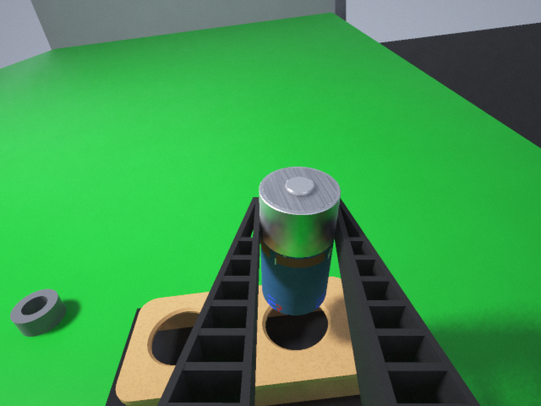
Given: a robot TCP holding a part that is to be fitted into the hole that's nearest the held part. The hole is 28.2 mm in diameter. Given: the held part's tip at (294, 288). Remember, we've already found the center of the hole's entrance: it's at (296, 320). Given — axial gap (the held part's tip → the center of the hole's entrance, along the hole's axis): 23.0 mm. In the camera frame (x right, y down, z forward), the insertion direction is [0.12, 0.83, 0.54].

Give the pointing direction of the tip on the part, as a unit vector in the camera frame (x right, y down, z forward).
[0.00, 0.79, 0.62]

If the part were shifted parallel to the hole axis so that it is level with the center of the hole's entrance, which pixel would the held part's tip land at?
(298, 324)

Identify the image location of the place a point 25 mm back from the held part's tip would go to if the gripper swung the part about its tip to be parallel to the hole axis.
(288, 240)

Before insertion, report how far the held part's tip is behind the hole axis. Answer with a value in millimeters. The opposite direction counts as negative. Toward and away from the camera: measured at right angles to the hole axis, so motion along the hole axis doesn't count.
-2

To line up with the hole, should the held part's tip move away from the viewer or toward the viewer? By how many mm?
away, 2 mm

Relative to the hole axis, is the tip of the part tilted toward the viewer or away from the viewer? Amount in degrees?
away, 5°

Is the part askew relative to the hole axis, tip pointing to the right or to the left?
left

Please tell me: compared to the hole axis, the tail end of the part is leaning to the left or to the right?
right
